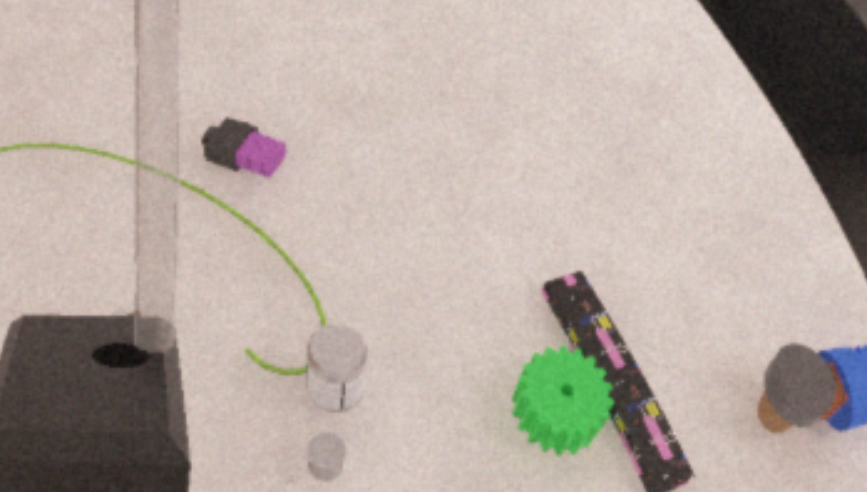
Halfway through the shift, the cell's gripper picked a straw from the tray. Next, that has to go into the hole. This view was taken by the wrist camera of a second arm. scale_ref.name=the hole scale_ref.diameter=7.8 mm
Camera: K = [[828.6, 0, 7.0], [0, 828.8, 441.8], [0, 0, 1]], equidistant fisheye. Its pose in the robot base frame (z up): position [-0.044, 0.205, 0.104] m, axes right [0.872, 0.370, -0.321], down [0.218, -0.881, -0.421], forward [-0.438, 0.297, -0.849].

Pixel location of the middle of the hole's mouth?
(120, 355)
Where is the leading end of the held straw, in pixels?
(153, 343)
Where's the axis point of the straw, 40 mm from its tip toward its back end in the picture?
(157, 41)
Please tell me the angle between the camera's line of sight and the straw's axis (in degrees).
65 deg
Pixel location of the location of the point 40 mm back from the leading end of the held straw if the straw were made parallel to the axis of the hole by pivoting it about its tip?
(157, 41)
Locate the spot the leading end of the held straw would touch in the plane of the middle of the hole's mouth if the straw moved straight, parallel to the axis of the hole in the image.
(153, 351)
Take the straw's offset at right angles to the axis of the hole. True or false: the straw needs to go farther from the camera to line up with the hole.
False
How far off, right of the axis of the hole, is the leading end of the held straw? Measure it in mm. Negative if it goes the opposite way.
4
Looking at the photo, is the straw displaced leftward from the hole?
No
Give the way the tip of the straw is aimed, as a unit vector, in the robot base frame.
[0.00, -0.57, -0.82]
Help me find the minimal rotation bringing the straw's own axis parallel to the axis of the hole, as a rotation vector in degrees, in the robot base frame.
[0, 0, 0]
